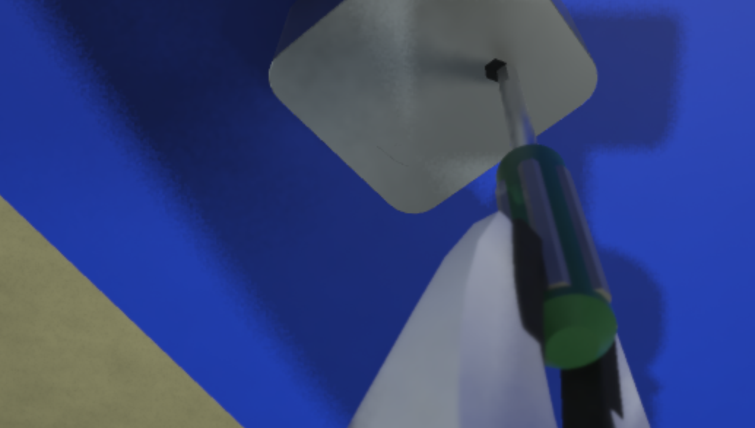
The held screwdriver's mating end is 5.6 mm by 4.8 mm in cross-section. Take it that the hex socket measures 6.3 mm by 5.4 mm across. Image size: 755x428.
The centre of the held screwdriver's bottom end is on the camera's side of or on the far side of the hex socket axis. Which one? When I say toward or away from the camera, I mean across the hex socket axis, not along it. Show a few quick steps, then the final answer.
Leading end at (506, 74), hex socket at (496, 70)
Gap along the axis ≈ 0.3 mm
Pushed straight in, it lands at (506, 74)
Its miss has a component of 6.4 px away from the camera
Scale that way ≈ 3.85 px/mm
Offset = 6.4 / 3.85 = 1.7 mm
=> Far side

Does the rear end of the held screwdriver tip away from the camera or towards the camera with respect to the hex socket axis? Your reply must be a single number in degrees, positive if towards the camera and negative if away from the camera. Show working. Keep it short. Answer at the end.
If it were straight, the held screwdriver would be seen about 25° from end-on
It's seen about 22° from end-on
Its rear end leans 25 - 22 = 3° towards the camera, so its leading end points away from the camera
=> 3

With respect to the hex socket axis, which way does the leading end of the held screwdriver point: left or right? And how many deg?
1° right

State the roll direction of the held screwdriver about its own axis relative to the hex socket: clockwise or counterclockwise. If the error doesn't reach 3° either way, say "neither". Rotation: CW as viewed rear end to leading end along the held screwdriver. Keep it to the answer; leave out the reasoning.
neither
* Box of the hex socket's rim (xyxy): [484, 58, 508, 81]
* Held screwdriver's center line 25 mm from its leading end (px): (517, 117)
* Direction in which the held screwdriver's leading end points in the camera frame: [-0.11, -0.56, 0.82]
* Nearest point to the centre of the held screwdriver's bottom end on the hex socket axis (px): (496, 70)
